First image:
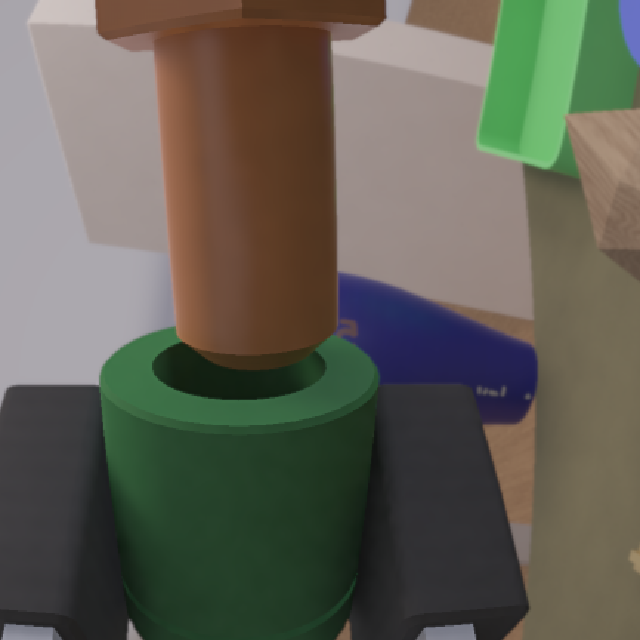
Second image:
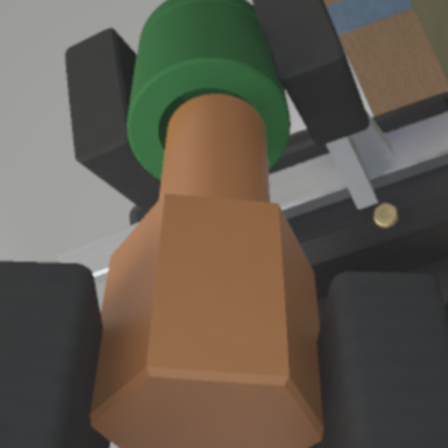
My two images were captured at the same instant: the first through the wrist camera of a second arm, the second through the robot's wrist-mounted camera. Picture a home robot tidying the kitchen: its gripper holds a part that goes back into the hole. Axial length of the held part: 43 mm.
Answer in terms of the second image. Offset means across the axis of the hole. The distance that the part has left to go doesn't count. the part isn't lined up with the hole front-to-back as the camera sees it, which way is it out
forward, toward the camera
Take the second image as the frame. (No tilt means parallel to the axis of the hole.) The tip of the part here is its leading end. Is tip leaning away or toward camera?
toward
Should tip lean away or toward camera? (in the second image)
away
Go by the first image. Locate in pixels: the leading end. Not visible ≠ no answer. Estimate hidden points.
(258, 348)
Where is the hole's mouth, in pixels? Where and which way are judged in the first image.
(239, 362)
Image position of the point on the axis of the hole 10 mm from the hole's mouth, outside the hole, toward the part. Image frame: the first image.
(239, 232)
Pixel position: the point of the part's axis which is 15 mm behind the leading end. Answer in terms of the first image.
(248, 151)
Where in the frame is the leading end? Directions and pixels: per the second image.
(216, 125)
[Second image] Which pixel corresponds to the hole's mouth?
(209, 131)
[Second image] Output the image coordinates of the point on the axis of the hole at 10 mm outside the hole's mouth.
(211, 179)
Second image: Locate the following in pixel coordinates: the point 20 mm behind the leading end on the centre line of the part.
(213, 237)
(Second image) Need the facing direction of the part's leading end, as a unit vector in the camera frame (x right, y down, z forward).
[0.03, -0.74, 0.67]
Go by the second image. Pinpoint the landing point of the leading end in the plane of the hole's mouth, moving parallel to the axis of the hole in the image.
(216, 122)
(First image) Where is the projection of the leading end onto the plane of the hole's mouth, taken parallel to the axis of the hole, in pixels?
(258, 358)
